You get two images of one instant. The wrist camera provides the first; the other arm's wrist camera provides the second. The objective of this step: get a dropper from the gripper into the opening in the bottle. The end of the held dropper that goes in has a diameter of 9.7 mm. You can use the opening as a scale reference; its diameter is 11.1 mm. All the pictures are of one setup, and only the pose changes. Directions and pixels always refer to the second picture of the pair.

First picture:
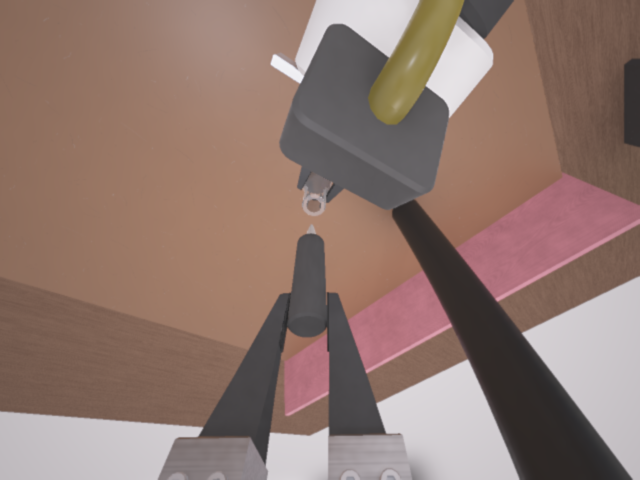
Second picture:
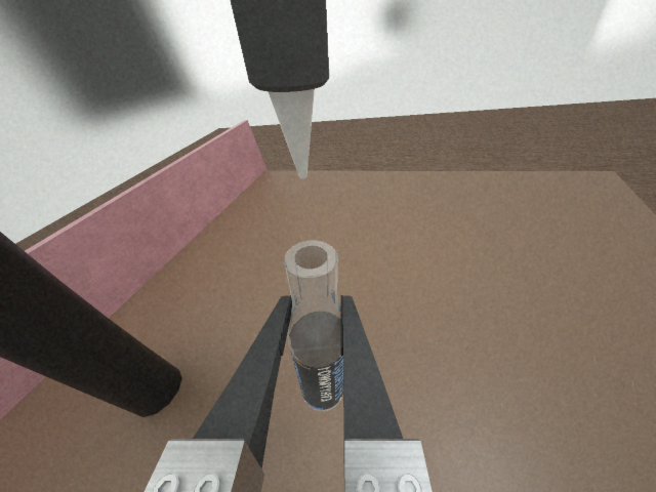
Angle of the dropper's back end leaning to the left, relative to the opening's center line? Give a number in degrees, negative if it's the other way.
+2.1
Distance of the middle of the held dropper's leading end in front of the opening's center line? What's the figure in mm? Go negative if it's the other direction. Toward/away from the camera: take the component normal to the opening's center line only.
0.0
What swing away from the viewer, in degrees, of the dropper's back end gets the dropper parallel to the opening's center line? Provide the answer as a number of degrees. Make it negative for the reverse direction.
+0.7
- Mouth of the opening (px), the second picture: (311, 256)
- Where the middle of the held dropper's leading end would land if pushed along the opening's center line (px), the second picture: (310, 256)

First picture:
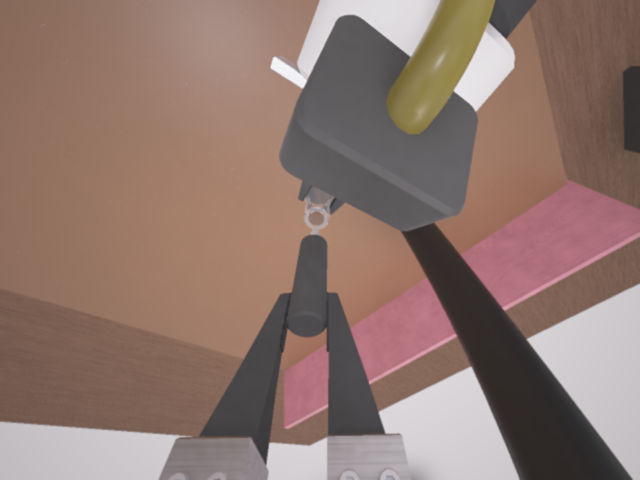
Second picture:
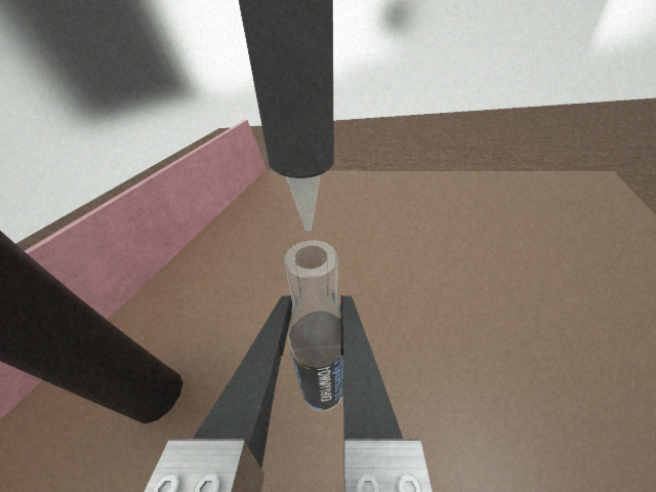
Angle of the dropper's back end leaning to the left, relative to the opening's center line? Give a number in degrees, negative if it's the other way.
0.0
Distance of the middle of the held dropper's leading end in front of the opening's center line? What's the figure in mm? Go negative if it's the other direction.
0.0
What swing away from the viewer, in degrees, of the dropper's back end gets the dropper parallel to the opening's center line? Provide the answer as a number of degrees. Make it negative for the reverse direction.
0.0
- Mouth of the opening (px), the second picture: (311, 256)
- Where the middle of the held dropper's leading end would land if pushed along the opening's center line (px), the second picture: (311, 256)

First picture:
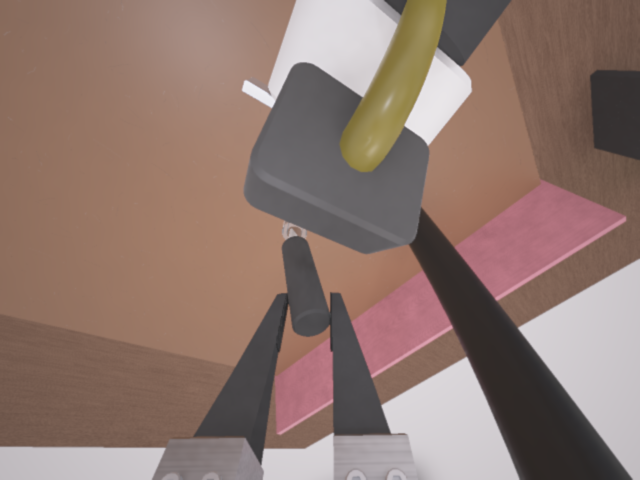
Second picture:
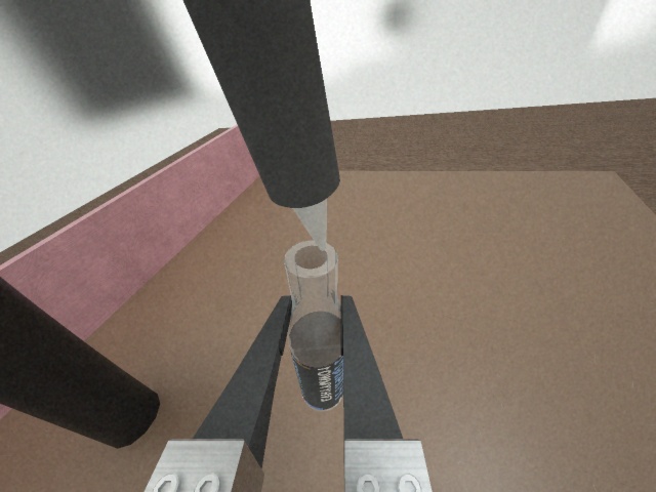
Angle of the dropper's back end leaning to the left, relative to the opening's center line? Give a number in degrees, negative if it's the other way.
+9.7
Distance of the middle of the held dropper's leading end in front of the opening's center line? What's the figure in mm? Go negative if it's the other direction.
+8.6
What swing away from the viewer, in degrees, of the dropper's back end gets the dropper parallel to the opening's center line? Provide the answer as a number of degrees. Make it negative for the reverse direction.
+4.6
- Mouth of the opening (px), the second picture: (311, 256)
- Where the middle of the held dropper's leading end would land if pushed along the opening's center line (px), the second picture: (324, 275)
